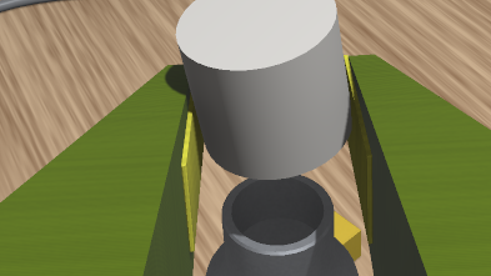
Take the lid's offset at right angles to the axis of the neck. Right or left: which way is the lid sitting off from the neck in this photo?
right
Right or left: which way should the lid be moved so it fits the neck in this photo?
left
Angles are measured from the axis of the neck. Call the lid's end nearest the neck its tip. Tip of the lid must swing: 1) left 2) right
1
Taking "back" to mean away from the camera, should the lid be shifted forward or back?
forward
